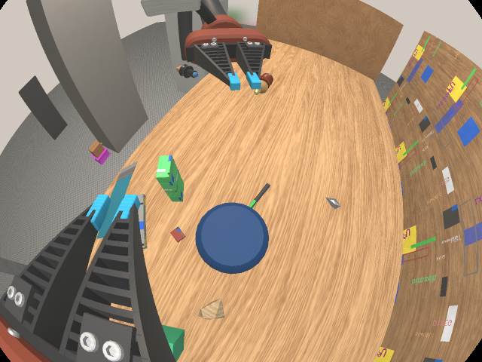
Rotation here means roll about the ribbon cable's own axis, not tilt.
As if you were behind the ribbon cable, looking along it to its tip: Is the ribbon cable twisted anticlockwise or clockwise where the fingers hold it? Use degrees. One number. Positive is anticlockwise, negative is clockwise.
23
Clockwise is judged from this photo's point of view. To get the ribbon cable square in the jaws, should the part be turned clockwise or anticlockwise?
clockwise
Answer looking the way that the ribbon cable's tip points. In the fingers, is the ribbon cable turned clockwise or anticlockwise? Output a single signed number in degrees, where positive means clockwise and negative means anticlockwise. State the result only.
-23
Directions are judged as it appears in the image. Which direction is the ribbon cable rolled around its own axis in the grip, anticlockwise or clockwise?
anticlockwise
